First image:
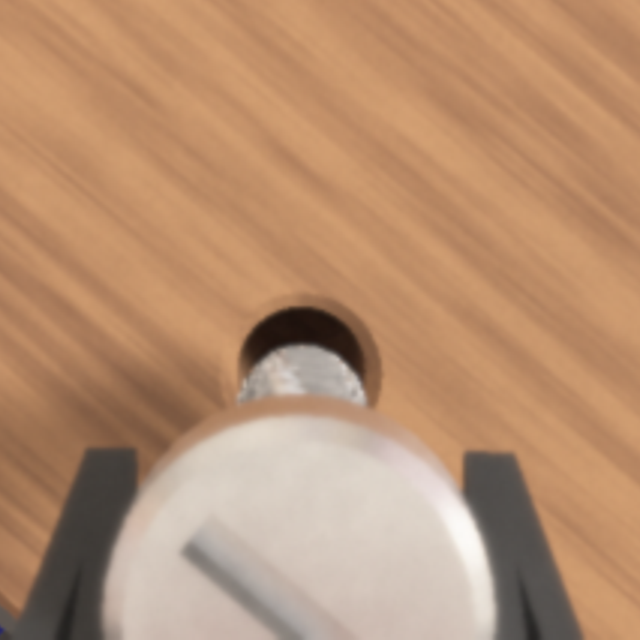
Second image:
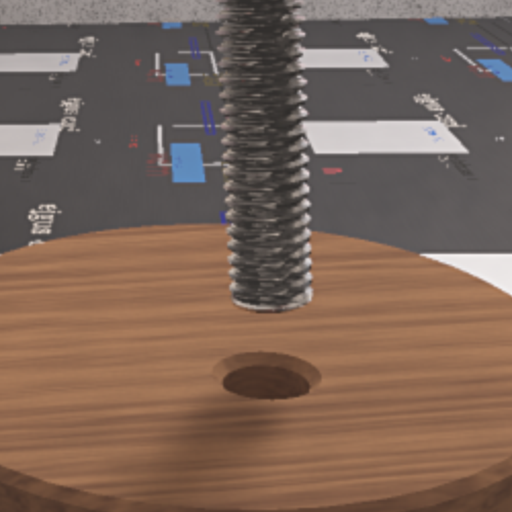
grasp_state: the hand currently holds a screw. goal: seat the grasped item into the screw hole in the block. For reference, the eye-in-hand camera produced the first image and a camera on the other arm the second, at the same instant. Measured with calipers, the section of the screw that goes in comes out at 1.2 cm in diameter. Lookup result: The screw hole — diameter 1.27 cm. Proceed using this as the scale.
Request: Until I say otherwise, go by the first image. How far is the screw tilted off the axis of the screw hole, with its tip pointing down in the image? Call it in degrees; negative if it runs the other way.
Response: 5
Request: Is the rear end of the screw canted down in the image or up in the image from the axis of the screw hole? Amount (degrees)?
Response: up, 5 degrees
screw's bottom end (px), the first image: (301, 408)
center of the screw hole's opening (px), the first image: (301, 374)
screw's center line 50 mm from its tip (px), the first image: (300, 529)
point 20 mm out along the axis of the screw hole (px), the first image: (300, 427)
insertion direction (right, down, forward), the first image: [0.01, 0.02, 1.00]
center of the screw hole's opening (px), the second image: (266, 374)
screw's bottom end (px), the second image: (271, 300)
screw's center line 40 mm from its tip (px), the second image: (259, 19)
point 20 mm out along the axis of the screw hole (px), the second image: (270, 246)
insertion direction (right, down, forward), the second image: [0.03, 0.94, 0.34]
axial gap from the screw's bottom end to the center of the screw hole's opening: 12 mm
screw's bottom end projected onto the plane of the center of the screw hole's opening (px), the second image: (268, 375)
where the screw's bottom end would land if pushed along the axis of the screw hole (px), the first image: (301, 378)
